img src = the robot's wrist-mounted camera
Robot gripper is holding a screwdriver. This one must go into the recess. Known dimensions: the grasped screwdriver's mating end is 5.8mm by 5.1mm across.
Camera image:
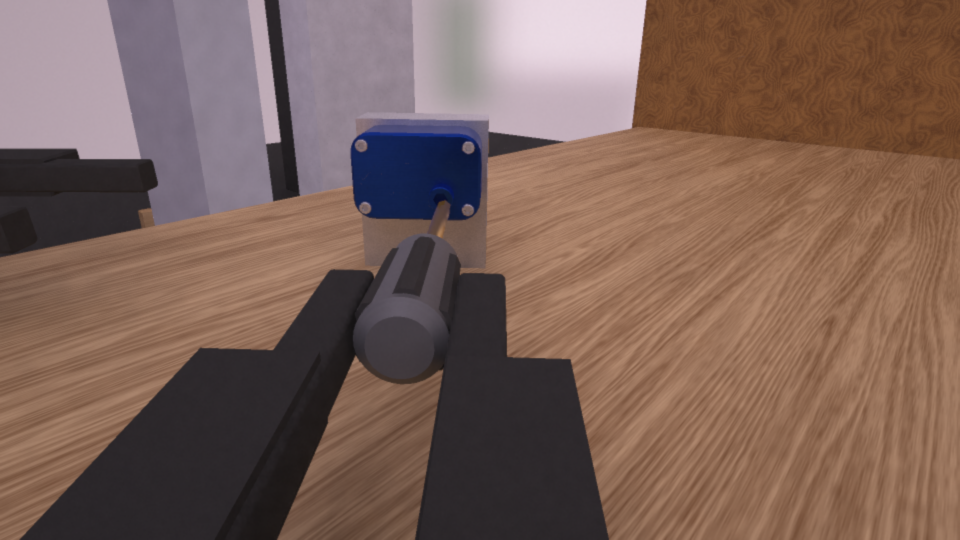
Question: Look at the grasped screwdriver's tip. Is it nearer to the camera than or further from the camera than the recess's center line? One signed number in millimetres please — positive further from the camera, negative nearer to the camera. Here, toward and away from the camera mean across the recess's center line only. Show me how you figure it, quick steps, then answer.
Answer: Tip at [444, 206], recess at [440, 199]
Gap along the axis ≈ 1.3 mm
Pushed straight in, it lands at [444, 205]
Its miss has a component of 4.3 px further from the camera
Scale that way ≈ 2.25 px/mm
Offset = 4.3 / 2.25 = 1.9 mm
Answer: +1.9
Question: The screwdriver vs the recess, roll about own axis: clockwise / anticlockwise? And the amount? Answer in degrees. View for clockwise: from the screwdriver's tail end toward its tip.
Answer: 17° anticlockwise
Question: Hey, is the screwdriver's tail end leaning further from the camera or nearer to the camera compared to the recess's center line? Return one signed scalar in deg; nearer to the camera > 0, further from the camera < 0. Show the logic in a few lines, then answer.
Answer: Tip at [444, 206]
50 mm back along its center line: [434, 238]
If it were straight, that would be at [432, 244]
The difference has a component of 6.7 px nearer to the camera
At about 2.73 px/mm, that's 6.7 / 2.73 = 2.5 mm
Its tail end leans asin(2.5 / 50) = 3° that way, so its tip points further from the camera
Answer: +3
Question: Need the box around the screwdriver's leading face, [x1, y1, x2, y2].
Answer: [437, 200, 450, 212]
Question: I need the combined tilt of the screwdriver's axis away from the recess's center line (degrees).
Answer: 3
